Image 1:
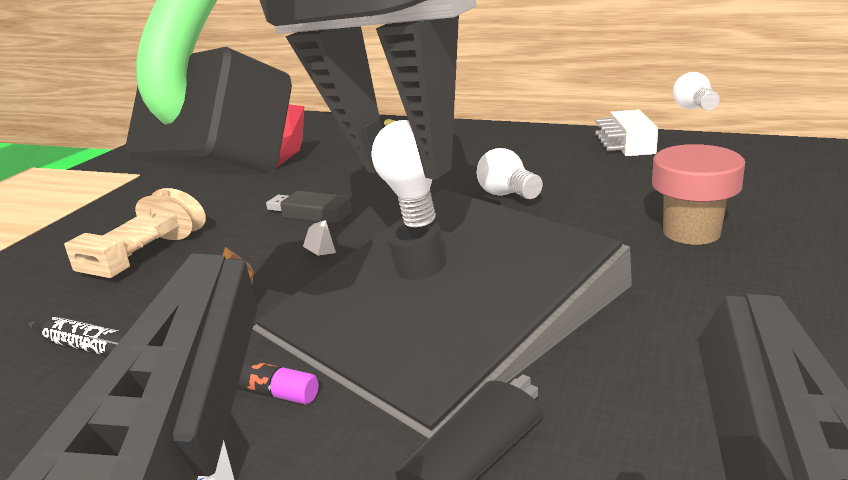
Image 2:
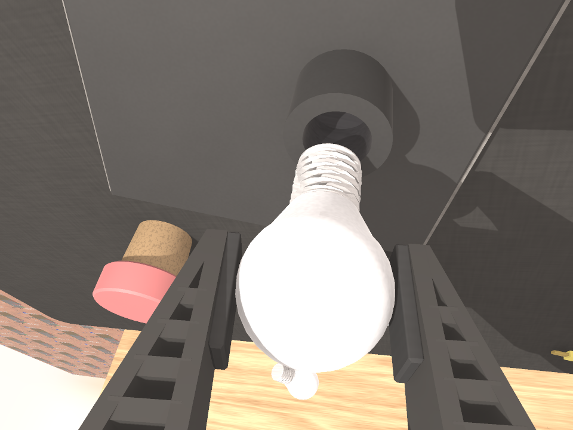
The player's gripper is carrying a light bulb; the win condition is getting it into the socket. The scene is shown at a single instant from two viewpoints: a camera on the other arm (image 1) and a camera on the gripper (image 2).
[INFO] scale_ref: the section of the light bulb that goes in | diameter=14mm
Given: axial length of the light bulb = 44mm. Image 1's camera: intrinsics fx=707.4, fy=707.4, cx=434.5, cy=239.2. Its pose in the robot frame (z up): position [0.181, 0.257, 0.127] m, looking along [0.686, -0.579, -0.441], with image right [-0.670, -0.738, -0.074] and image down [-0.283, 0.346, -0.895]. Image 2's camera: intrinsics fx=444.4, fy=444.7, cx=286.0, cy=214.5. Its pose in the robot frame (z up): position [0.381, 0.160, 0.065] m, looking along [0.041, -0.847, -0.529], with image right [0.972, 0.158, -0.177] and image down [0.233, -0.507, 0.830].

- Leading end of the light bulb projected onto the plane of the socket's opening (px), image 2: [330, 158]
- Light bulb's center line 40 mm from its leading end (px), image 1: [400, 131]
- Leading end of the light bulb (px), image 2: [329, 166]
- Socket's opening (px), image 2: [336, 140]
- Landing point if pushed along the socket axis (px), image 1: [421, 224]
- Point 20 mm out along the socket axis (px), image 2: [327, 210]

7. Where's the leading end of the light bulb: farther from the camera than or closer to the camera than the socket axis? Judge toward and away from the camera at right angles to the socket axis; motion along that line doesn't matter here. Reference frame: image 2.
Farther

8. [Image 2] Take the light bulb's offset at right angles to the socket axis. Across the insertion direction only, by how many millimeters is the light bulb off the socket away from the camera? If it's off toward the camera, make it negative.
+4.9 mm
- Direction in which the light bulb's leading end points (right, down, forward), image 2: [0.15, -0.75, 0.64]
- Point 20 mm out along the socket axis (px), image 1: [402, 189]

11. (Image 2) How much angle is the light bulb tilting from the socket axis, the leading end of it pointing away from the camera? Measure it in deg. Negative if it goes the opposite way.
-2

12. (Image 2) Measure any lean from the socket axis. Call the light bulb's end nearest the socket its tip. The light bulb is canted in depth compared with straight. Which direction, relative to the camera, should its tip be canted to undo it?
Away from the camera
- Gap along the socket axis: 2.8 mm
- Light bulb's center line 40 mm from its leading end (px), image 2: [307, 342]

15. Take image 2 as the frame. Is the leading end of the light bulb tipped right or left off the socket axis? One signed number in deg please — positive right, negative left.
-1
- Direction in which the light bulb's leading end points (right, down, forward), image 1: [0.18, 0.84, 0.51]
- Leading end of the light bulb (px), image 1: [419, 219]
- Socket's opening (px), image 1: [412, 230]
